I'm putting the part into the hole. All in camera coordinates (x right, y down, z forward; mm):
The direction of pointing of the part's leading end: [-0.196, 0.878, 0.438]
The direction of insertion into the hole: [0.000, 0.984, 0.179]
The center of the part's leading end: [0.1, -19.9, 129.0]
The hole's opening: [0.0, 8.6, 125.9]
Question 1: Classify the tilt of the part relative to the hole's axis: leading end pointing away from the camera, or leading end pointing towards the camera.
away
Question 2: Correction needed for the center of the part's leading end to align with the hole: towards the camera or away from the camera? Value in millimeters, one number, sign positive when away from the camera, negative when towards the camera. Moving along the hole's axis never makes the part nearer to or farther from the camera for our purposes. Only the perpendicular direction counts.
-8.2
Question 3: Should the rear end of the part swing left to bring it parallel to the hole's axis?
yes
